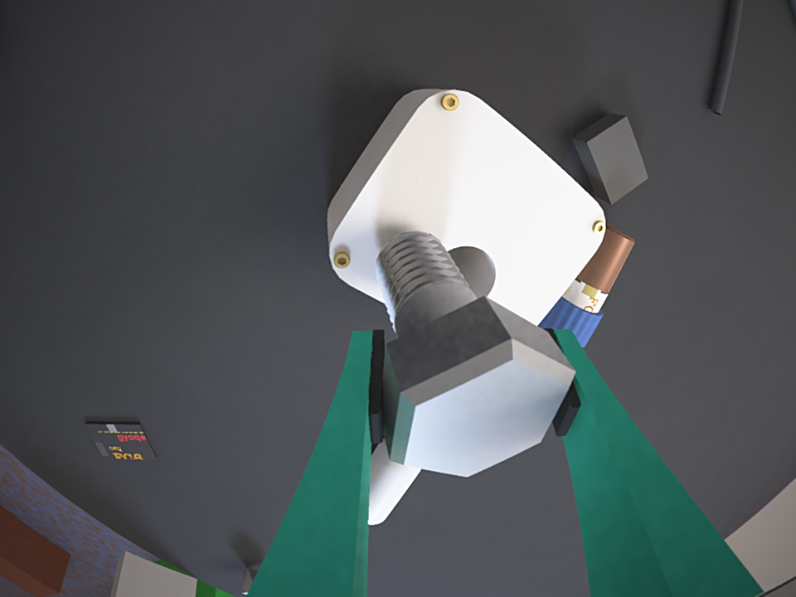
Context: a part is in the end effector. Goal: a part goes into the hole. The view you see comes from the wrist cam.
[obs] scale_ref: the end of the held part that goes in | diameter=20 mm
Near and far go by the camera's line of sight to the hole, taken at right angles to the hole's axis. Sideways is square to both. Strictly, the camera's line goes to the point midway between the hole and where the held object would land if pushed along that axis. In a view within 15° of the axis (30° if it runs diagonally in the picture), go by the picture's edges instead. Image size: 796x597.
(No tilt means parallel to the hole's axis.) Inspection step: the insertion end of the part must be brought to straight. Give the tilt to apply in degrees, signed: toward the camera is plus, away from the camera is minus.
-7°
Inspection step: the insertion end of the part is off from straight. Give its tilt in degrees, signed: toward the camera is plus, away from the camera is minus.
7°
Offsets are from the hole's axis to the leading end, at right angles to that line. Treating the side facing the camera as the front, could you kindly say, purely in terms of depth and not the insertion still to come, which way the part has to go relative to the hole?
Toward the back
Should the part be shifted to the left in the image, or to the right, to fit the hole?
It should be shifted to the right.
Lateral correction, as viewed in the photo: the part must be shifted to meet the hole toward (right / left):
Right
